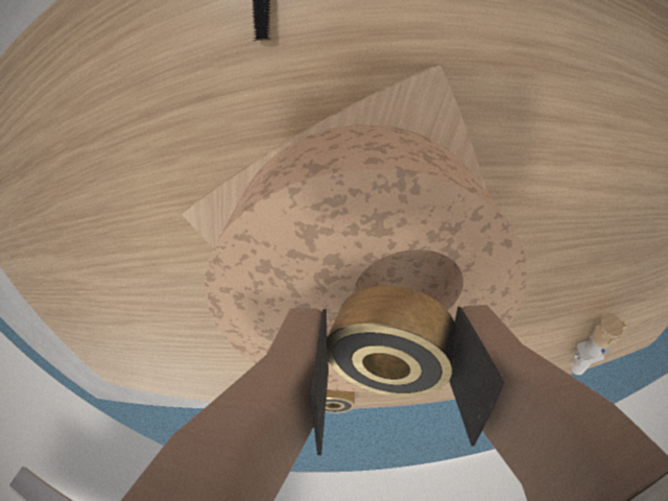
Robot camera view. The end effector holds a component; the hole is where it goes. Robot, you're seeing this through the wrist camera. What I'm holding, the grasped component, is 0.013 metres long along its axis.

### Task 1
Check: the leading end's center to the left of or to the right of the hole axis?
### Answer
Left
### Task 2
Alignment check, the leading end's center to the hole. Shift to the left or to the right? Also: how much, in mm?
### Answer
Right, 5.6 mm
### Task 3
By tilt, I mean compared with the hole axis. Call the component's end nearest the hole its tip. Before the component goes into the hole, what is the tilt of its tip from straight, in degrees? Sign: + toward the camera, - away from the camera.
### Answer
-5°
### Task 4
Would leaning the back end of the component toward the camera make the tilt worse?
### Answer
Yes
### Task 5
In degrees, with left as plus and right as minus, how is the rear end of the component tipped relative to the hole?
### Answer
+17°
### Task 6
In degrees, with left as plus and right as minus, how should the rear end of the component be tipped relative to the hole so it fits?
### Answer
-17°
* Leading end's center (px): (396, 329)
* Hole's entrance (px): (409, 293)
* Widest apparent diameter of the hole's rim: 111 px
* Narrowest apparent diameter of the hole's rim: 74 px
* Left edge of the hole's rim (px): (354, 302)
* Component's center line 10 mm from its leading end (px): (388, 358)
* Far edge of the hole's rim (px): (413, 325)
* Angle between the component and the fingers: 25°
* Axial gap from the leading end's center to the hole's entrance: 12.8 mm
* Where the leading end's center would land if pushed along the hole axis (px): (391, 296)
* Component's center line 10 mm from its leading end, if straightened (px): (399, 360)
